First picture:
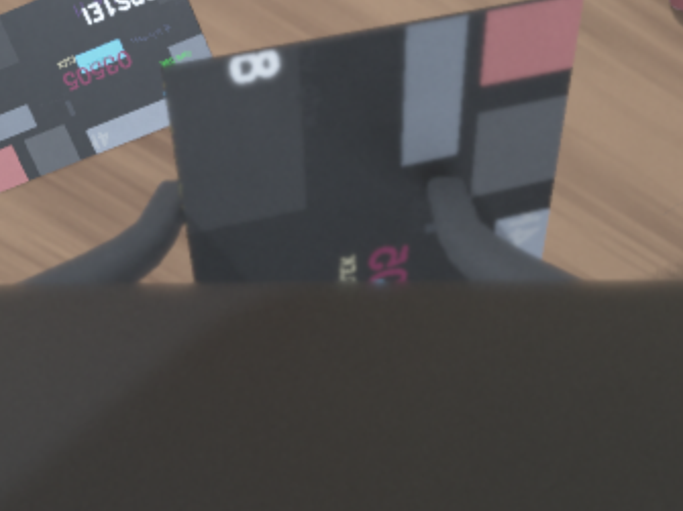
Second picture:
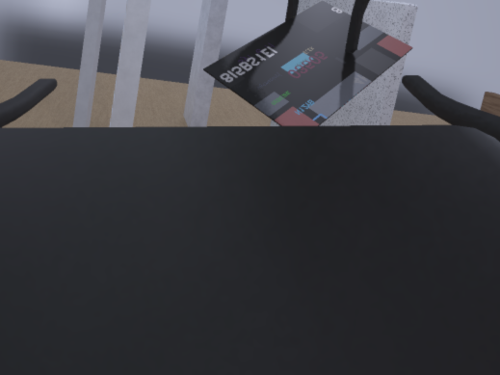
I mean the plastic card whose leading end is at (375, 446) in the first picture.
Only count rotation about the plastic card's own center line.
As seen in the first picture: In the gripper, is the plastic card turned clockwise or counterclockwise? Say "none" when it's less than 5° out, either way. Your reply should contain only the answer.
counterclockwise
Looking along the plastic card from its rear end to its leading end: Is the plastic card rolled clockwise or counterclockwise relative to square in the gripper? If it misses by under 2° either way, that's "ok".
counterclockwise
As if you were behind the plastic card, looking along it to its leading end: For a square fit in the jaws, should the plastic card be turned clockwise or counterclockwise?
clockwise
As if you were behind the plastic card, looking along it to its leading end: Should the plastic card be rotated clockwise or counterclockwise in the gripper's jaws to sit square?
clockwise
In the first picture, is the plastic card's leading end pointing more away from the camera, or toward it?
away
